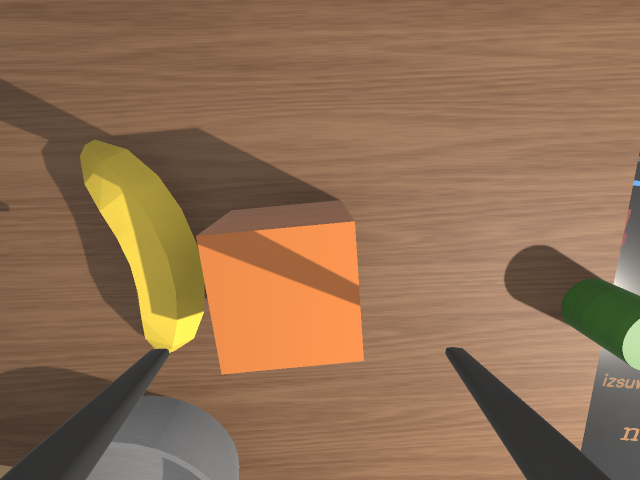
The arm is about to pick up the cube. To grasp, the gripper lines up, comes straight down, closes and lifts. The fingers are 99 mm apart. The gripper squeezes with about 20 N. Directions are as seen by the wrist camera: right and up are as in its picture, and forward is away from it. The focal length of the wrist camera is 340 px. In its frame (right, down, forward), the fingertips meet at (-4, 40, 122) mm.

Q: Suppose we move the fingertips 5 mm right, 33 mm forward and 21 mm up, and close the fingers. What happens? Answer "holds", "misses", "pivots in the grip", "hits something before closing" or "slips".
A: holds

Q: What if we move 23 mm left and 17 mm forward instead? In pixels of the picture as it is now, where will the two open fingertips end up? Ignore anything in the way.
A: (131, 338) and (374, 337)

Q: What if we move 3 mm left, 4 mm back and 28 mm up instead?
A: (155, 274) and (441, 275)

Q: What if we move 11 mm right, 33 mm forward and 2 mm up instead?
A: (225, 324) and (441, 323)

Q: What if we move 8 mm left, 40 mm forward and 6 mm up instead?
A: (188, 311) and (397, 310)

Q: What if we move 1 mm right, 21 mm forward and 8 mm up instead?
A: (194, 316) and (430, 316)

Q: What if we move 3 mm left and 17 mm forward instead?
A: (181, 338) and (423, 337)

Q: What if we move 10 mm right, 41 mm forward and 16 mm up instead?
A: (227, 290) and (434, 290)
